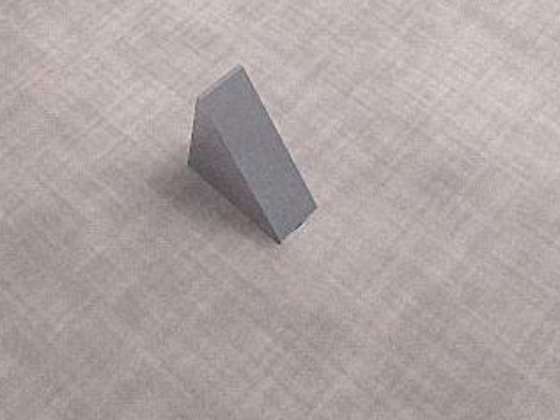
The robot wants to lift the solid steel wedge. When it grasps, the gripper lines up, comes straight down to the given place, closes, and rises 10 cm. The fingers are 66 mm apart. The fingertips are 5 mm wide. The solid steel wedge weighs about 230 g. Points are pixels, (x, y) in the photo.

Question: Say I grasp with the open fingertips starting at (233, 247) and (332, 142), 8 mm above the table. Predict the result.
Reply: It's held firmly, and lifts cleanly.
